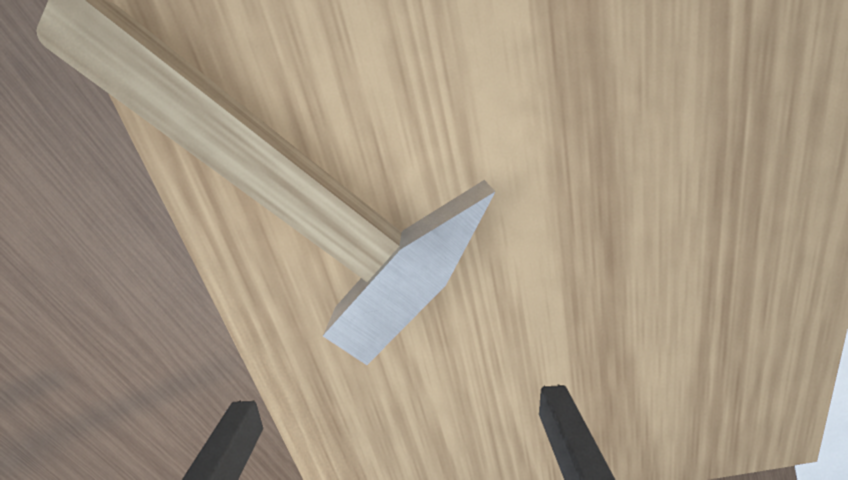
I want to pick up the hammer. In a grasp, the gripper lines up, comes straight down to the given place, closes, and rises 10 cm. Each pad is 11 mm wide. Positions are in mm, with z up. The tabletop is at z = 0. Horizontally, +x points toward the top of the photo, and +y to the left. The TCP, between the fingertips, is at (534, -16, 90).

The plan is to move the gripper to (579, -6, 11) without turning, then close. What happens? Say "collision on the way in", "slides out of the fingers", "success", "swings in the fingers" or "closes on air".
collision on the way in
